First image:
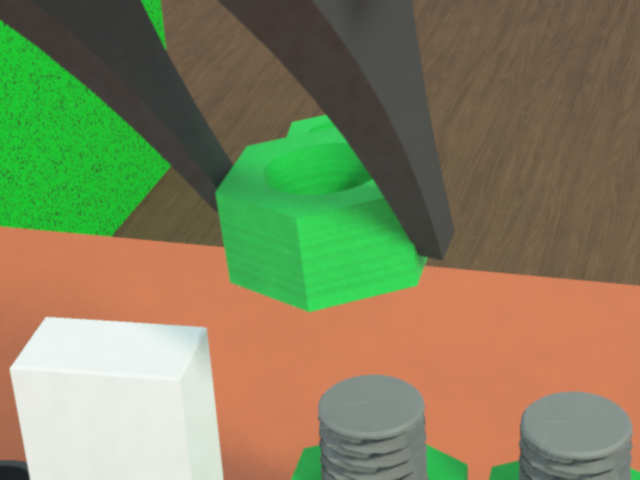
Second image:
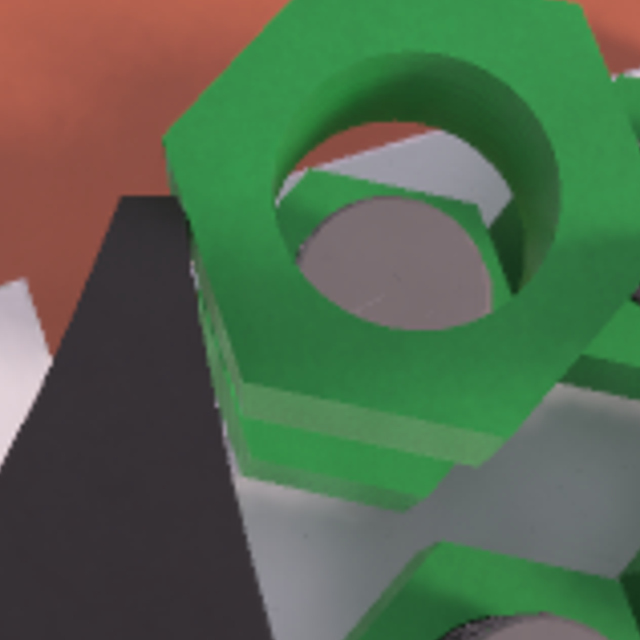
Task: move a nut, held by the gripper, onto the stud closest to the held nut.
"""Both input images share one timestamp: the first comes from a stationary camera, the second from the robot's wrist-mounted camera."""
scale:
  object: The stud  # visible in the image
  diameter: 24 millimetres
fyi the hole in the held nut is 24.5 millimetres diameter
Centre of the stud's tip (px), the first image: (370, 402)
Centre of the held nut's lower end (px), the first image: (334, 258)
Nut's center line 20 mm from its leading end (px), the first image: (323, 169)
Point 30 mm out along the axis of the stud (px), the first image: (365, 282)
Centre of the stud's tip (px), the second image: (392, 290)
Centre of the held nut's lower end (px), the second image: (396, 243)
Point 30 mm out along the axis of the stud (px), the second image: (435, 226)
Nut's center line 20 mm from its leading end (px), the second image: (415, 188)
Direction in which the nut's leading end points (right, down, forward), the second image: [0.05, 0.29, 0.95]
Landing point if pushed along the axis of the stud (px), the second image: (350, 318)
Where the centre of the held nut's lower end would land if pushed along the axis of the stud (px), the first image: (343, 404)

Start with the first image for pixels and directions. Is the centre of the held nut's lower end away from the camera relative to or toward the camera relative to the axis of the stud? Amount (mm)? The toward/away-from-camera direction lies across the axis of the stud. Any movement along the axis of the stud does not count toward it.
Toward, 0.2 mm

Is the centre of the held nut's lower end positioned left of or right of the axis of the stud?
Left

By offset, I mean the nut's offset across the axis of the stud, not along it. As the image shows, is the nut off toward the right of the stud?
No

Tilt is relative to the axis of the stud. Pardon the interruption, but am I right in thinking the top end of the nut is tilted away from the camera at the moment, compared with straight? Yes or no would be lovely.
Yes

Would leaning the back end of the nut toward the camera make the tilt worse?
No

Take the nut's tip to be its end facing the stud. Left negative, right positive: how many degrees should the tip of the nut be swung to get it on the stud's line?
-3°

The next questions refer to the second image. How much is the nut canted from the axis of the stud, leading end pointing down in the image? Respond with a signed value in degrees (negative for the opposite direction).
0
